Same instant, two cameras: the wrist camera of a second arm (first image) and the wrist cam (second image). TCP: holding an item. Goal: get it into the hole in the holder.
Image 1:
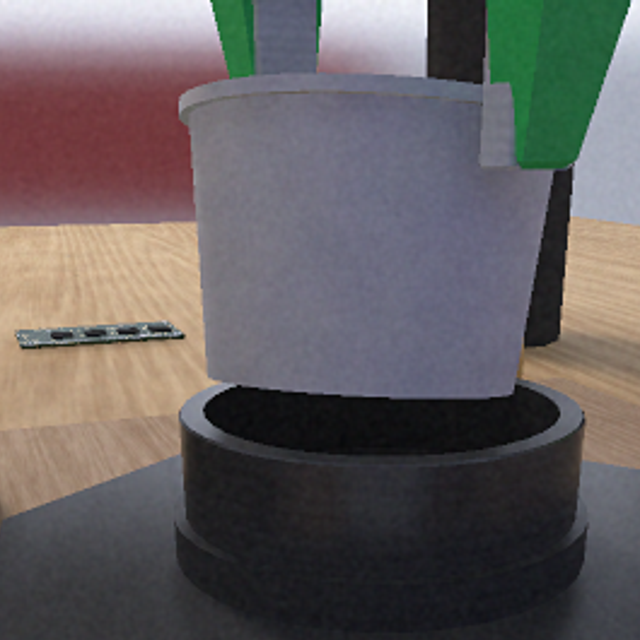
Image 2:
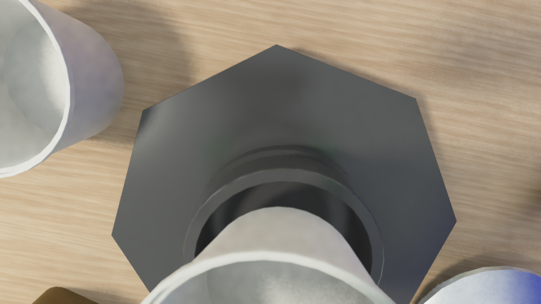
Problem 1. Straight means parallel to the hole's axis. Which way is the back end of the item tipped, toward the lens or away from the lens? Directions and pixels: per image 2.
Toward the lens

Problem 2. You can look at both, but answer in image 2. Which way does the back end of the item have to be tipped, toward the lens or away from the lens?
Away from the lens

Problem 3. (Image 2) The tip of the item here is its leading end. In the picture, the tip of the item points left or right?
right

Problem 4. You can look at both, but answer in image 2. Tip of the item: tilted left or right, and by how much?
Right by 5°

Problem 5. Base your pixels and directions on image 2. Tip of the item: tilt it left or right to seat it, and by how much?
Left by 5°

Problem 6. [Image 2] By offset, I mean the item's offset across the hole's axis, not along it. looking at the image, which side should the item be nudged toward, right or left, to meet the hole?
right

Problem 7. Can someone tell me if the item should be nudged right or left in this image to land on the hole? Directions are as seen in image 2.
It should be nudged right.

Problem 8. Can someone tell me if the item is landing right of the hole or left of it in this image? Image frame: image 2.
It's landing left of it.

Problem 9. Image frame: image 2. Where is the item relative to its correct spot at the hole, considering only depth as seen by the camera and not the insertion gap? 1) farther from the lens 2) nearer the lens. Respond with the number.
1
